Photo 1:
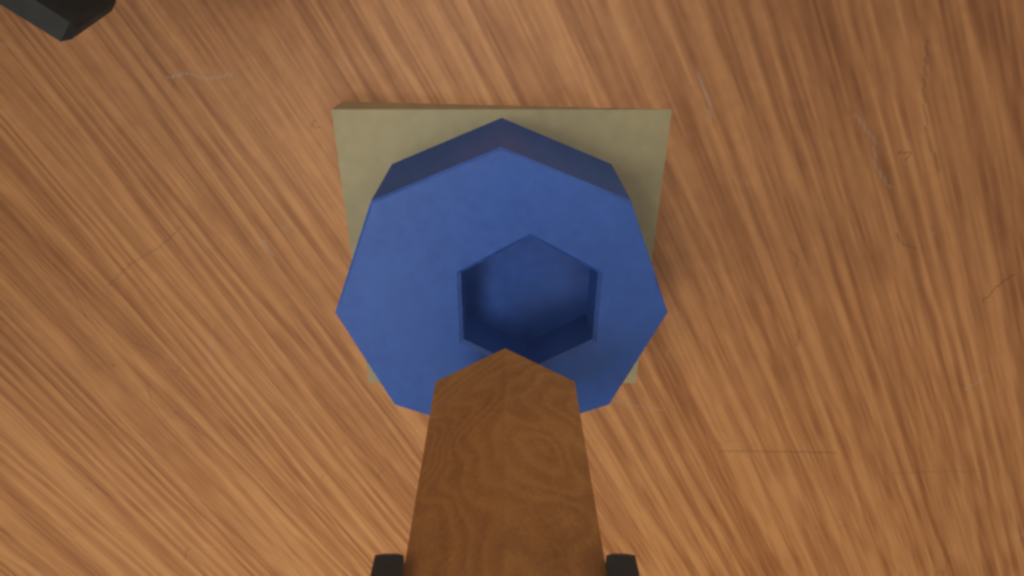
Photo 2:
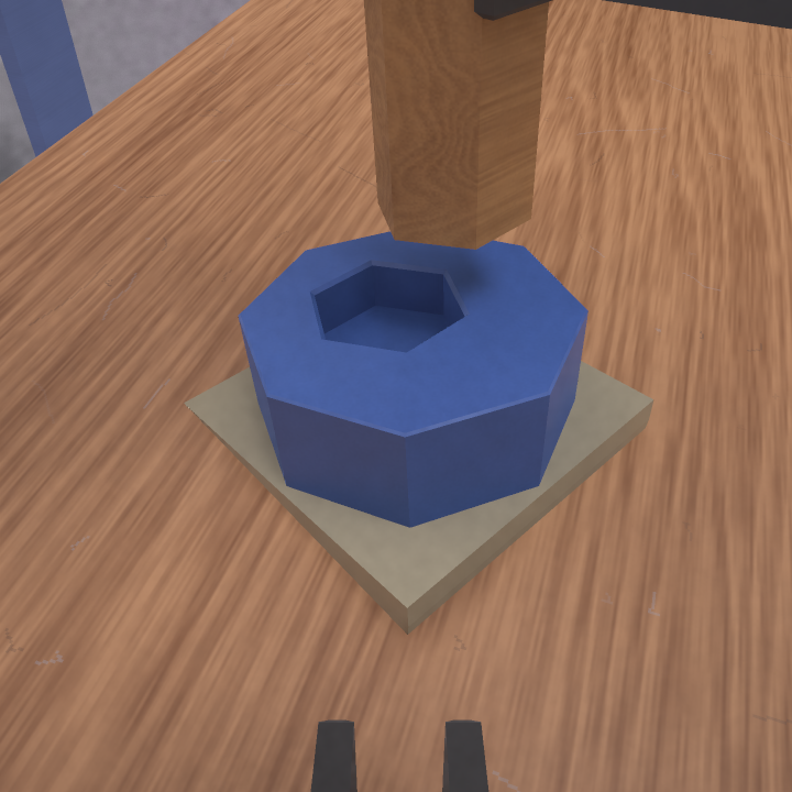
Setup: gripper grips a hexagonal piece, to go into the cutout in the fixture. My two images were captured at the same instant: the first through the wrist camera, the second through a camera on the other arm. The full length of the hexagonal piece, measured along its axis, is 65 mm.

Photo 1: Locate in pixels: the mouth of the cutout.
(528, 308)
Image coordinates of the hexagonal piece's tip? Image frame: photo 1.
(505, 413)
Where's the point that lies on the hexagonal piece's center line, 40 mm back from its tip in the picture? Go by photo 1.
(505, 561)
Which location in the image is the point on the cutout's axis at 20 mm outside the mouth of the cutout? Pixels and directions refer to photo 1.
(531, 354)
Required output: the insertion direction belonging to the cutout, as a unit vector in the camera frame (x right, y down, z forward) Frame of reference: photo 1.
[0.00, -0.48, 0.88]
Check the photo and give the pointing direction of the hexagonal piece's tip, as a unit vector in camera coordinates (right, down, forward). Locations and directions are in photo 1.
[0.00, -0.48, 0.88]
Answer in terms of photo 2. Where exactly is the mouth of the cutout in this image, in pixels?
(387, 302)
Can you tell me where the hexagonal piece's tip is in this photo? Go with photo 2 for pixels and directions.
(452, 210)
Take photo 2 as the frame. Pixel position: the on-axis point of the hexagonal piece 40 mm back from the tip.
(453, 25)
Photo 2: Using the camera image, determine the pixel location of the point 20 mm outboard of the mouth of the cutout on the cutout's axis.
(382, 229)
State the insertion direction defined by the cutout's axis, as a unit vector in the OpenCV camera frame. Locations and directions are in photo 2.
[0.04, 0.75, 0.66]
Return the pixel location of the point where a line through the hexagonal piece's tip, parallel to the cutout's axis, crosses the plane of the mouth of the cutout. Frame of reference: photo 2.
(452, 284)
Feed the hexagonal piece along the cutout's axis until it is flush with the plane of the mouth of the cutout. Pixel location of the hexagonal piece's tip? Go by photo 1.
(505, 362)
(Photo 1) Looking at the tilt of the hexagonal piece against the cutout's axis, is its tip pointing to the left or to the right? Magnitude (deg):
0°
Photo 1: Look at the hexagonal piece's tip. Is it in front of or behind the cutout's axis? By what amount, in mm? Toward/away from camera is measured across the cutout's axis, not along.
behind, 16 mm
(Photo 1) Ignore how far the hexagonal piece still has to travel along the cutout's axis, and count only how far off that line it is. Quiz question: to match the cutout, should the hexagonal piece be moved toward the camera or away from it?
Toward it
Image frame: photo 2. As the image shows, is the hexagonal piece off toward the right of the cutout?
Yes
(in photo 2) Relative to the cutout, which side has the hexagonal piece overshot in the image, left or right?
Right
